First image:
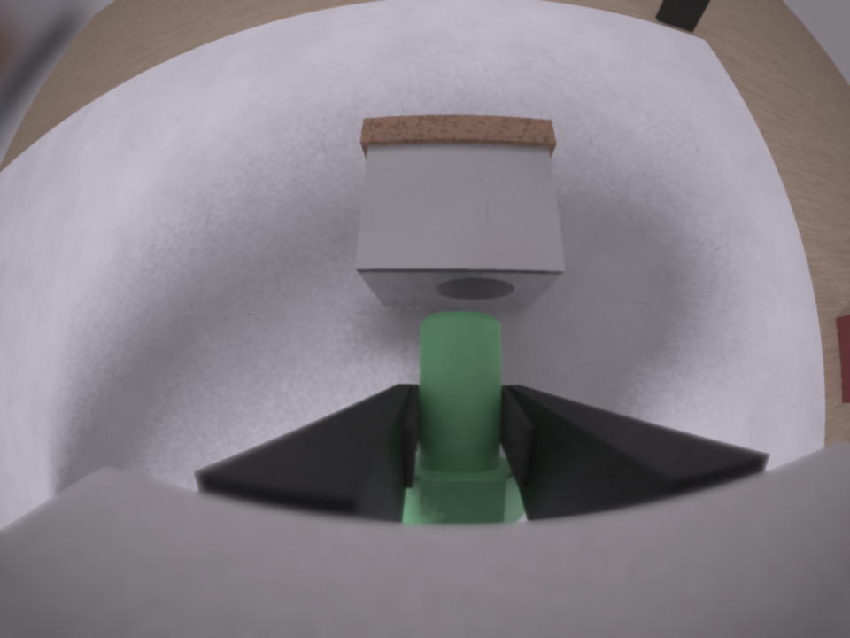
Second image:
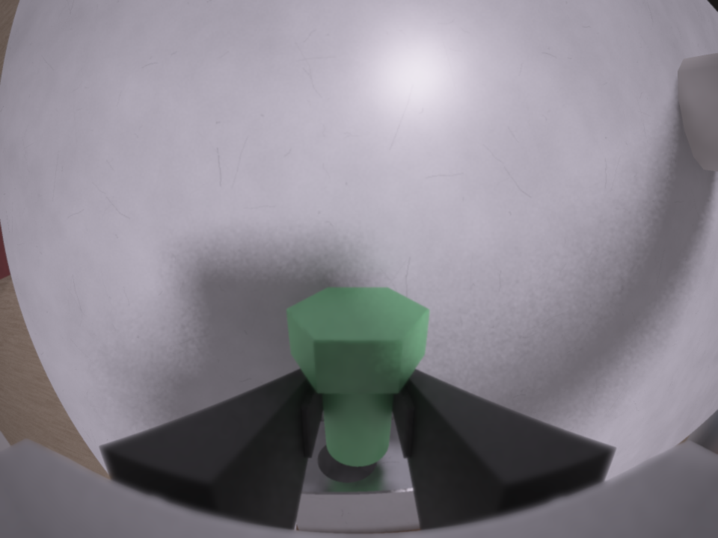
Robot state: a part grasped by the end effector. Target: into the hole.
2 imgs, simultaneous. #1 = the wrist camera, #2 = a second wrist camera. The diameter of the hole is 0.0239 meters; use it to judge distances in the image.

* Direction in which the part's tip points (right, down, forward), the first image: [0.02, -0.98, 0.19]
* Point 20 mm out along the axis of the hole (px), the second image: [346, 427]
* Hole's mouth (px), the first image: [474, 289]
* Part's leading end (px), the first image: [460, 318]
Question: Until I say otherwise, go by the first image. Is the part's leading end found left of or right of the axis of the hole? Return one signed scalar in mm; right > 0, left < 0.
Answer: -4
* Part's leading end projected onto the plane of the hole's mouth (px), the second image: [357, 458]
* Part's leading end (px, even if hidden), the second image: [357, 445]
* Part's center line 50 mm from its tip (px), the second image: [357, 336]
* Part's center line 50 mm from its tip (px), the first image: [457, 488]
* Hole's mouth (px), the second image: [347, 459]
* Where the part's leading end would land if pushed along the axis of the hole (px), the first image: [460, 290]
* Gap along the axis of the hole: 9 mm
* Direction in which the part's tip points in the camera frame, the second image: [0.00, 0.96, 0.30]
